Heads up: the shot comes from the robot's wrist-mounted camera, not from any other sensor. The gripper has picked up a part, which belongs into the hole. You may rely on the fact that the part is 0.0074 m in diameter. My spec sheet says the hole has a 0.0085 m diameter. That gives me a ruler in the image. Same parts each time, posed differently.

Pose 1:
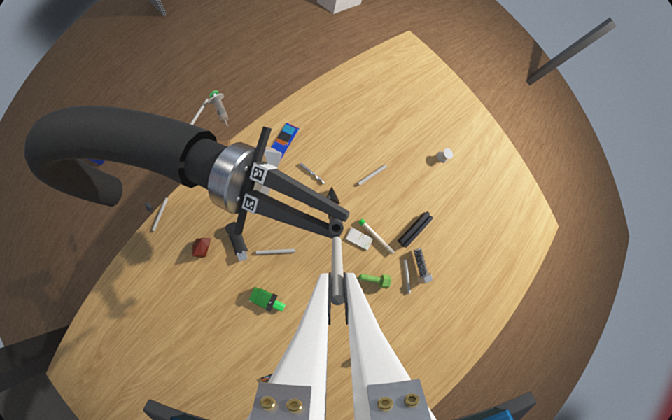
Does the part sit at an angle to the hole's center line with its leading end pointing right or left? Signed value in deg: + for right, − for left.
0.0
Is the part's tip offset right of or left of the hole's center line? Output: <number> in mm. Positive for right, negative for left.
0.0
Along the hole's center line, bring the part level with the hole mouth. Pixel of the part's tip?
[336, 228]
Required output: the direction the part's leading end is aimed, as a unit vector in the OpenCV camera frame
[-0.01, -0.30, 0.95]

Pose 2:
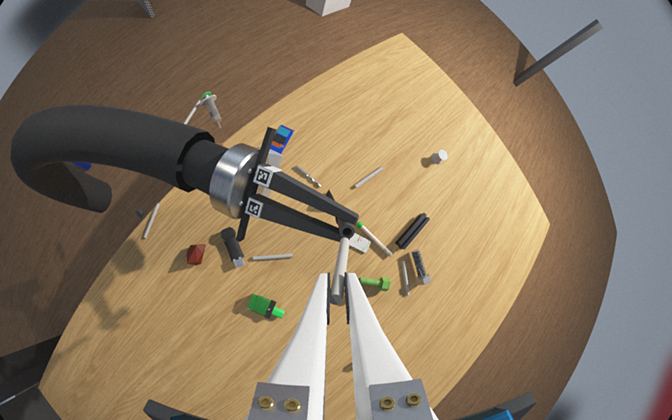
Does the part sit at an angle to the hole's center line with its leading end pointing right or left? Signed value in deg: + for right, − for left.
8.9
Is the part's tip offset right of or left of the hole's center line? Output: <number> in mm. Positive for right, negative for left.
-4.1
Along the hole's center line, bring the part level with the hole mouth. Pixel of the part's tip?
[342, 232]
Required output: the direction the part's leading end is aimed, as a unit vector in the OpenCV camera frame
[0.10, -0.29, 0.95]
